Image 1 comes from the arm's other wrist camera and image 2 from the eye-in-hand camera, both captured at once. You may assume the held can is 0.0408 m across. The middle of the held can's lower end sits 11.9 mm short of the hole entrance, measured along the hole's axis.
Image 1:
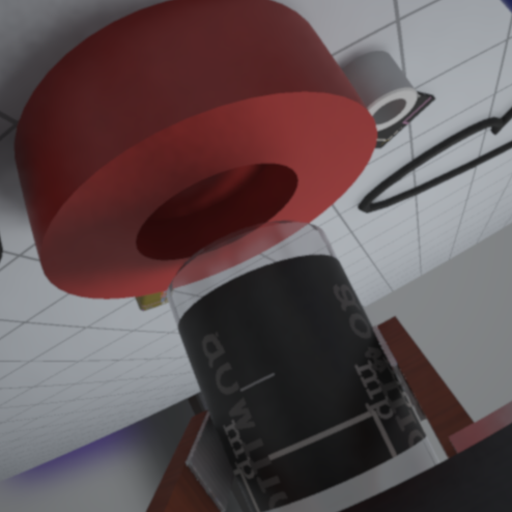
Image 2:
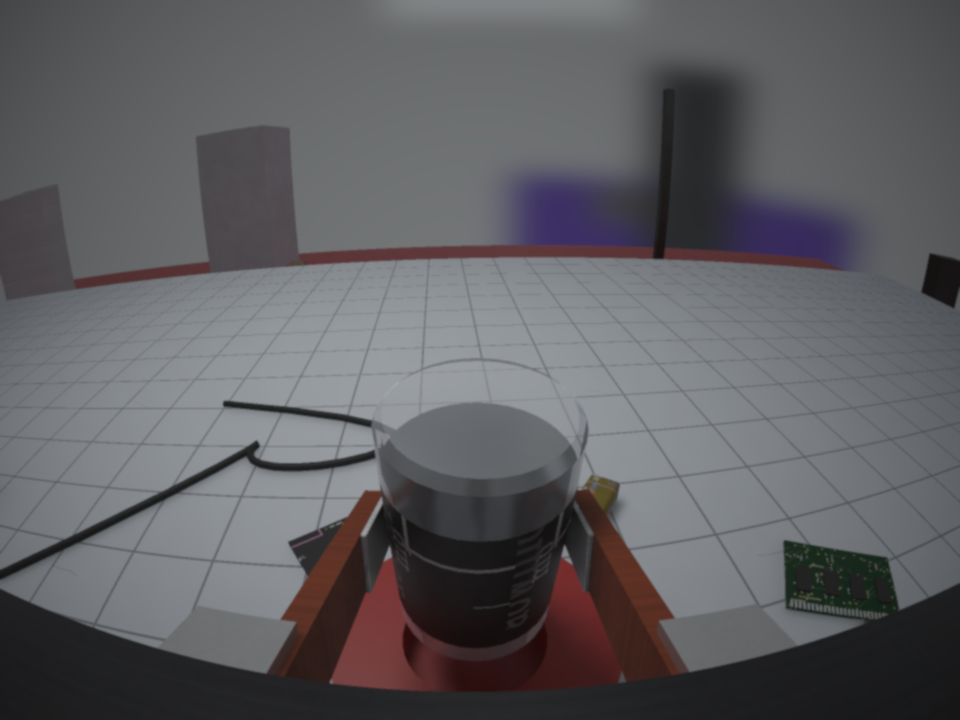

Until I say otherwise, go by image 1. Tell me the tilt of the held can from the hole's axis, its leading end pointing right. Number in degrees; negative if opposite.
+2.4
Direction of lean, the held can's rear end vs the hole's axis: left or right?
Left
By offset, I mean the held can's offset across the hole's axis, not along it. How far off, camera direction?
5.2 mm too far from the camera.
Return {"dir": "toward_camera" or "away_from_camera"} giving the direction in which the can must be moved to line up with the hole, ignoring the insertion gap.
{"dir": "toward_camera"}
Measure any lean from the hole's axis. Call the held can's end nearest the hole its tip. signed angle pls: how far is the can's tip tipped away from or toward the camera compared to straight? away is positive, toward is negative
+5.8°
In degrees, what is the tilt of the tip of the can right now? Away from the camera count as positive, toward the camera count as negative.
+5.8°
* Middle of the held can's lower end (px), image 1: x=245, y=264
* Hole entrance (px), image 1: x=219, y=216
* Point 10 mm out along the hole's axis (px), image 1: x=235, y=252
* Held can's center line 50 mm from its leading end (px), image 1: x=332, y=460
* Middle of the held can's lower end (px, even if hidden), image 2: x=474, y=599
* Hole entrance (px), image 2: x=474, y=636
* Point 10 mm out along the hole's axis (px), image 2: x=474, y=618
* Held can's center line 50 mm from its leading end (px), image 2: x=478, y=475
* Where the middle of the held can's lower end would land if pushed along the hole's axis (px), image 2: x=474, y=622
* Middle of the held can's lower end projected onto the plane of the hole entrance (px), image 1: x=225, y=222
